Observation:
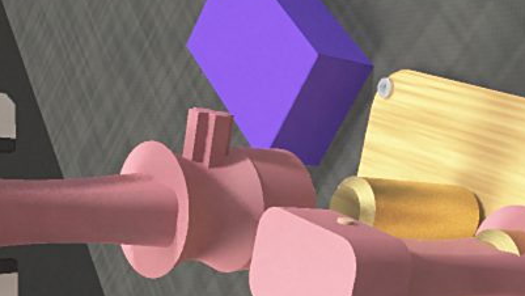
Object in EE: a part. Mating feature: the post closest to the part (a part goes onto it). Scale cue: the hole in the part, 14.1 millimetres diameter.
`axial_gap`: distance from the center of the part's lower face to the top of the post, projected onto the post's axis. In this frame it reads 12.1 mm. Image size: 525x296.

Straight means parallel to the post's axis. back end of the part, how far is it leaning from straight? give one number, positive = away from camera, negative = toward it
-3°
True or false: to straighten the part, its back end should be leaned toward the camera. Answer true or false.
false
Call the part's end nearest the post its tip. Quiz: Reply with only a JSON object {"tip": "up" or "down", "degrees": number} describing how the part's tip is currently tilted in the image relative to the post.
{"tip": "up", "degrees": 3}
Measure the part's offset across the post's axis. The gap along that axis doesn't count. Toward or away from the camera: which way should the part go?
Toward the camera
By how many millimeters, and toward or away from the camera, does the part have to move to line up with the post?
3.4 mm toward the camera.
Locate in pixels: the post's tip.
(344, 210)
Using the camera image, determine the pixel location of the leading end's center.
(279, 208)
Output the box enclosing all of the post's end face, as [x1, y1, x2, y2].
[329, 185, 360, 234]
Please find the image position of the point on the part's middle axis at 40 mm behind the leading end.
(48, 210)
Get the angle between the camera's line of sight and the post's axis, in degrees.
52°
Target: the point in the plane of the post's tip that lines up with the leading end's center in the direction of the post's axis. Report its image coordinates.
(333, 210)
